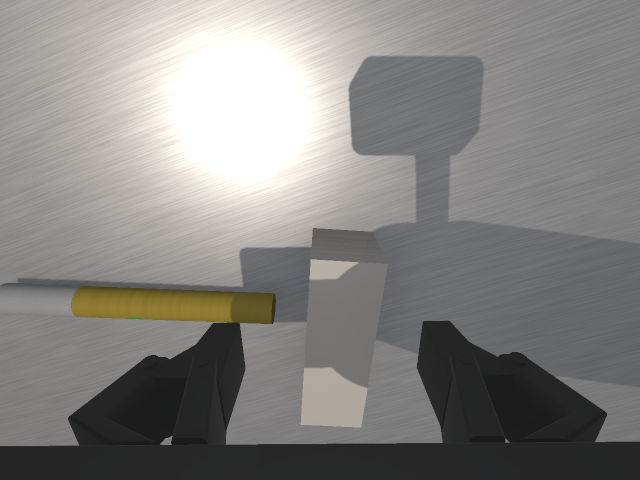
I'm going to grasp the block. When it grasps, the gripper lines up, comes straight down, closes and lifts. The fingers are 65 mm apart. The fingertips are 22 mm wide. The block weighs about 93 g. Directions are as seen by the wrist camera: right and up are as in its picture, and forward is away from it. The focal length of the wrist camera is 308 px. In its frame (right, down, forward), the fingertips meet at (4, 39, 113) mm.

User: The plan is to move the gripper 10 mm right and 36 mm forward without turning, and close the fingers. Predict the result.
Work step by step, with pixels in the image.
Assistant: Open fingertips: (282, 321) and (416, 319)
Their height above the table: 22 mm
Way in: clear.
The fingers overlap it by 15 mm from their tips.
Width at the pads: 31 mm
Once gripped, the pads press on it head-on.
Weight: about 93 g
Center of mass: (336, 327), 7 mm horizontally from the middle of where it's gripped
The pads can hold that.
Answer: It's held firmly, and lifts cleanly.

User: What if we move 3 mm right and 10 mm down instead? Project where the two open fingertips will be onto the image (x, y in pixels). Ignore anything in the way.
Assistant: (251, 374) and (428, 373)

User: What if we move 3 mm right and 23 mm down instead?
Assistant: (252, 410) and (429, 408)
